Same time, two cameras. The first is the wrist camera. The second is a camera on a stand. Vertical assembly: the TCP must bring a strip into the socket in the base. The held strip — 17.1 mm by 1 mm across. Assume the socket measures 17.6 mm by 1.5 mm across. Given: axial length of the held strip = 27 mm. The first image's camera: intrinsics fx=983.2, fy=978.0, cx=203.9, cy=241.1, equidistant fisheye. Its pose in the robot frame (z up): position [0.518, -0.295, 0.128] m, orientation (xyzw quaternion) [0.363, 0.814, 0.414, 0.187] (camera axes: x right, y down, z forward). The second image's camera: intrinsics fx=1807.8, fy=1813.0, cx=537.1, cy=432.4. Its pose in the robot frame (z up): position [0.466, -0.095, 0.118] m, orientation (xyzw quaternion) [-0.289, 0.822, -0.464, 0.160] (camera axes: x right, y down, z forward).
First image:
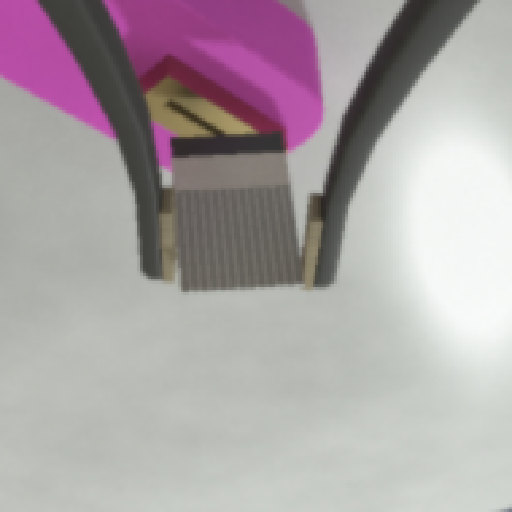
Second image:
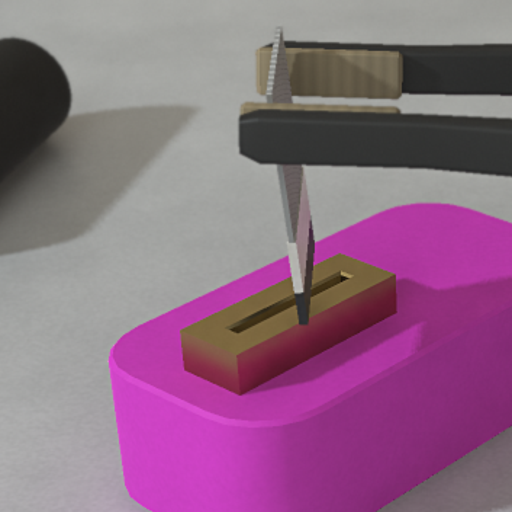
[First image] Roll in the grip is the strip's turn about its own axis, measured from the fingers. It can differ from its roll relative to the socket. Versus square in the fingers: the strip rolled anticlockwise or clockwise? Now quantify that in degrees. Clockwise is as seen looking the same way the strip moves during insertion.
0 degrees
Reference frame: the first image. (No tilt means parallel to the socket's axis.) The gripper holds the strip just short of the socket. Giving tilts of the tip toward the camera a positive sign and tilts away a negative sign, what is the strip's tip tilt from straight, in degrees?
+4°
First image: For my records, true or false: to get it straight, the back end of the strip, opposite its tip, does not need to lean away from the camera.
True
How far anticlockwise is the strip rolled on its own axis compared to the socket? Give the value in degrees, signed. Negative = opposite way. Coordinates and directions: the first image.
+42
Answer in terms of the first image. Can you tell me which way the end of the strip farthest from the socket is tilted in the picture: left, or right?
Right
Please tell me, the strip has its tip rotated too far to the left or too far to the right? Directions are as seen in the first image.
Too far to the left.
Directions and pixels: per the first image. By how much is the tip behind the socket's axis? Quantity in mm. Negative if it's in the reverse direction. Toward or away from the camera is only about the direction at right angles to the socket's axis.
-2
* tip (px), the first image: [226, 136]
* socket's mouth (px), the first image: [211, 130]
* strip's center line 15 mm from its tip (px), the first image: [235, 218]
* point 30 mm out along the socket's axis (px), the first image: [211, 292]
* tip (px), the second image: [307, 283]
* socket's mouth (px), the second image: [290, 301]
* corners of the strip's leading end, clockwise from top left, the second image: [306, 245], [315, 245], [308, 324], [299, 325]
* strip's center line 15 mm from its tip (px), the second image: [289, 161]
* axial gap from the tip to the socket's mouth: 3 mm
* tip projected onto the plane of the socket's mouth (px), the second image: [309, 310]
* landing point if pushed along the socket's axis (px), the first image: [226, 120]
